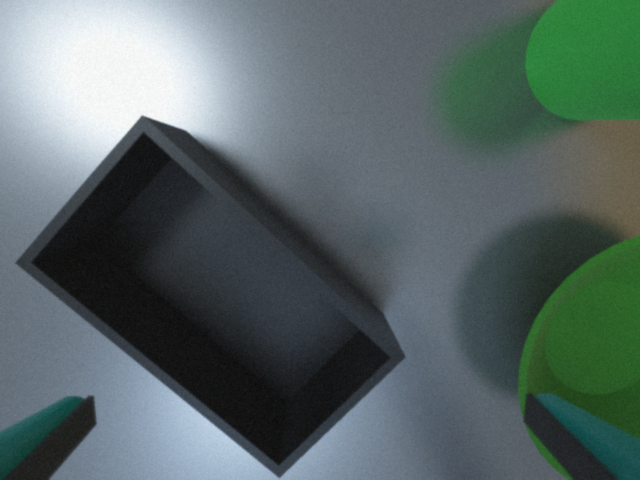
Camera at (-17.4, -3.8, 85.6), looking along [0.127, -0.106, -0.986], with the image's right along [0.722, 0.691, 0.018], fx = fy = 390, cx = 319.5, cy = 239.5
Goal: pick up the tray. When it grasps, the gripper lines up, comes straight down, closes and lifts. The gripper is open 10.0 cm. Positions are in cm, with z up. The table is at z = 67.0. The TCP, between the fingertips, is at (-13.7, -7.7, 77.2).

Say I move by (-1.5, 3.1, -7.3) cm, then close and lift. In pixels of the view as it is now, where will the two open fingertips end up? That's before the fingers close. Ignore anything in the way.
(212, 227) and (459, 227)

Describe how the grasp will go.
It's held firmly, and lifts cleanly.
